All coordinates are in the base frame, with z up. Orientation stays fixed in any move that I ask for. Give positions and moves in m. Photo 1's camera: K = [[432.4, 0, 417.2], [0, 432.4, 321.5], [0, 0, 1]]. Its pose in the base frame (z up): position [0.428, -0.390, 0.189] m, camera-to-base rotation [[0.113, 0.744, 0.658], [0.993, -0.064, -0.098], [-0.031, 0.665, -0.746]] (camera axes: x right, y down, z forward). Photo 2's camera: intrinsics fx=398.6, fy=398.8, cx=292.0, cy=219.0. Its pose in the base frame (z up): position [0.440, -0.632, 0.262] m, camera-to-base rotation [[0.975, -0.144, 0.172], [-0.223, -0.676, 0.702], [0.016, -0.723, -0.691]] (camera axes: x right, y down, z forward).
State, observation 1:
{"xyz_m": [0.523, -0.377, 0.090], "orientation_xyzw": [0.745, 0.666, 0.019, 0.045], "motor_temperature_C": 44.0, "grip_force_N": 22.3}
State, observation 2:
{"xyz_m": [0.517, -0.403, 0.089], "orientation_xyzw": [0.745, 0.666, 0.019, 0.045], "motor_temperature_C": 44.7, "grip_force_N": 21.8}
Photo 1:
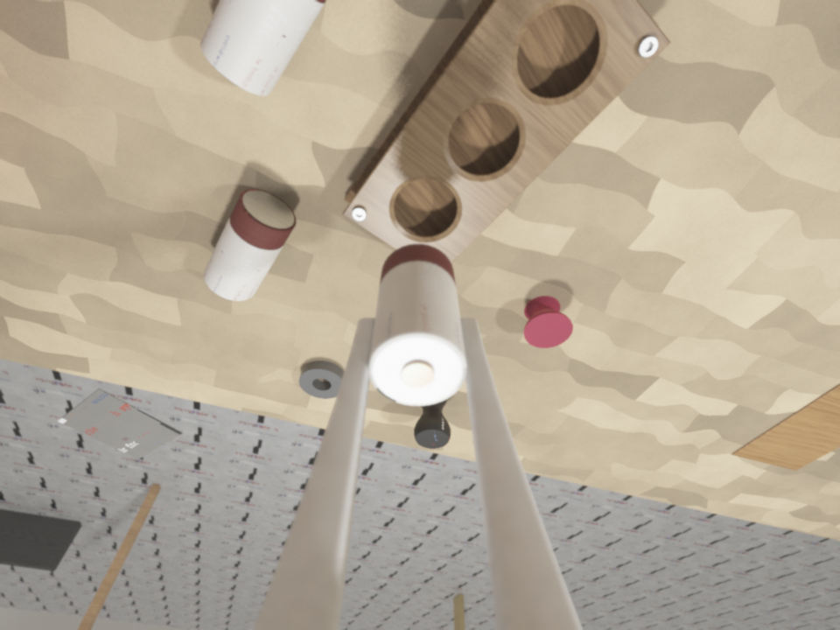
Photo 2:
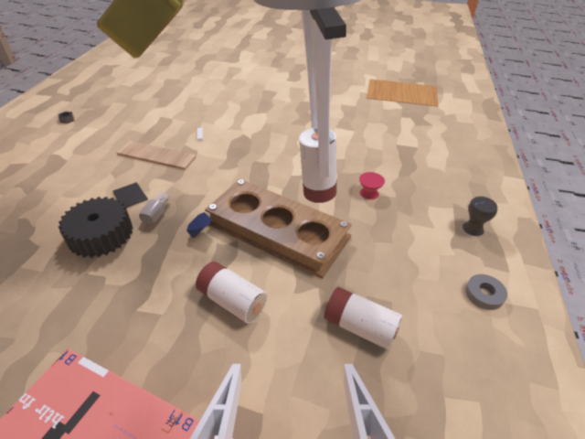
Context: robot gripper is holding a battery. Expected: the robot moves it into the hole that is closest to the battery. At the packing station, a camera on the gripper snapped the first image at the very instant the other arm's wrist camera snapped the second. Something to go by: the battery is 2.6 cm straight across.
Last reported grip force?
21.8 N

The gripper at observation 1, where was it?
[0.523, -0.377, 0.090]

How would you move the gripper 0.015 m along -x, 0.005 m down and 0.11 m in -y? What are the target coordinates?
[0.502, -0.513, 0.084]

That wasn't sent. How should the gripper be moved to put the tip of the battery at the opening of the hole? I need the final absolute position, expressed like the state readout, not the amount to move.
[0.515, -0.401, 0.044]
